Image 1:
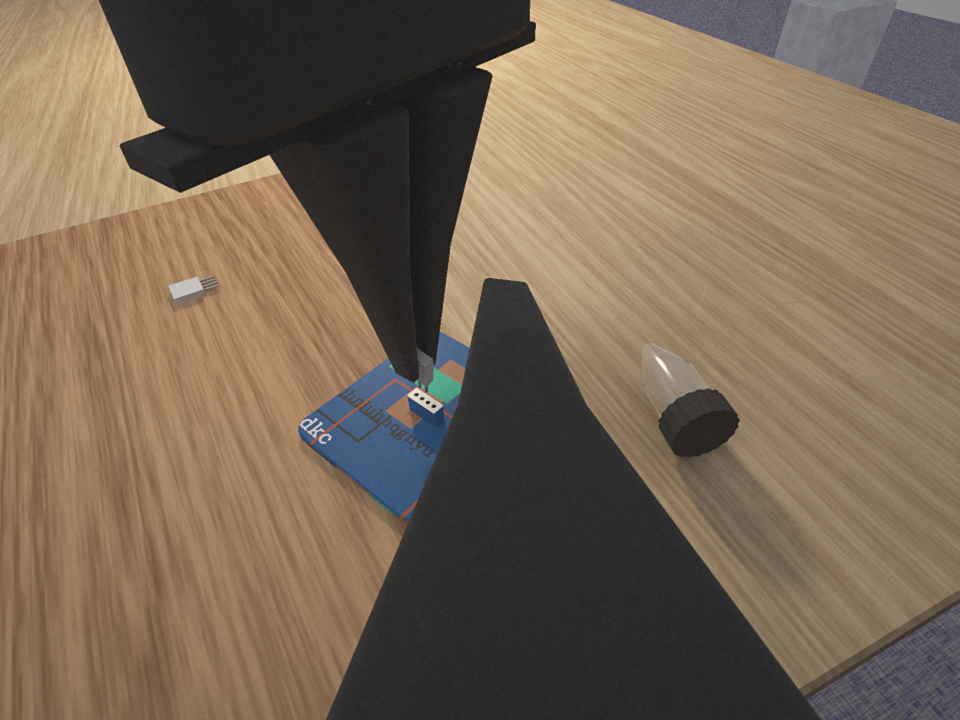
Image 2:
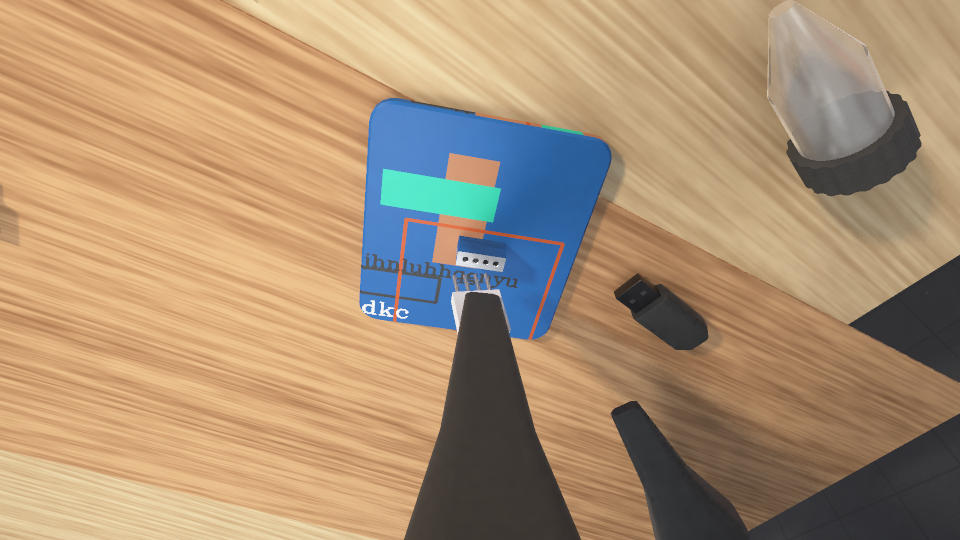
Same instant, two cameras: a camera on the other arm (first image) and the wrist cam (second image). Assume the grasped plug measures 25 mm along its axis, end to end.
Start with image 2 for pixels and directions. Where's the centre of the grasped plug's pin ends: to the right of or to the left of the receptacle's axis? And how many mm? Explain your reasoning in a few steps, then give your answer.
Tip at [470, 275], receptacle at [480, 261]
Gap along the axis ≈ 7.9 mm
Pushed straight in, it lands at [470, 261]
Its miss has a component of 10.3 px to the left
Scale that way ≈ 2.95 px/mm
Offset = 10.3 / 2.95 = 3.5 mm
=> 3.5 mm left
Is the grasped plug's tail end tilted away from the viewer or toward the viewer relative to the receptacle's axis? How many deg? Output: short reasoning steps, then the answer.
If it were straight, the grasped plug would be seen about 38° from end-on
It's seen about 48° from end-on
Its tail end leans 48 - 38 = 10° away from the viewer, so its tip points toward the viewer
=> 10° away
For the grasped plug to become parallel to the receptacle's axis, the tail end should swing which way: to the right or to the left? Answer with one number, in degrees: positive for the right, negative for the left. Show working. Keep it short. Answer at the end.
Tip at [470, 275]
10 mm back along its center line: [475, 298]
If it were straight, that would be at [469, 295]
The difference has a component of 6.3 px to the right
At about 3.2 px/mm, that's 6.3 / 3.2 = 2.0 mm
Its tail end leans asin(2.0 / 10) = 12° that way, so its tip points to the left
=> -12
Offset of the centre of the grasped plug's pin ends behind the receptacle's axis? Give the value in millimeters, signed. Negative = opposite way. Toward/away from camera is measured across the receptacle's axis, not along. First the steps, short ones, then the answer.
Image 2: tip at [470, 275], receptacle at [480, 261]
Image 1: tip at [416, 384], receptacle at [425, 400]
Let g be the gap along the axis, d the offset away from image 2's camera, and s the offset to the right in image 2
s ≈ -3.5 mm
In image 2 it looks 4.4 mm out along the axis: 0.59 g + 0.81 d + 0.01 s = 4.4
In image 1 it looks 7.2 mm out along the axis: 0.68 g - 0.56 d - 0.48 s = 7.2
Solving: g = 7.9 mm, d = -0.3 mm
=> -0.3
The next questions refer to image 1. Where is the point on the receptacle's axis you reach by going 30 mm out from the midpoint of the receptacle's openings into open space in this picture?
[418, 349]
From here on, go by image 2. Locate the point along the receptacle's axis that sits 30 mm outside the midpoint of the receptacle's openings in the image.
[480, 322]
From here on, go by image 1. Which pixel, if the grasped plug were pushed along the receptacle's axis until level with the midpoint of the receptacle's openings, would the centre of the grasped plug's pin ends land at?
[418, 397]
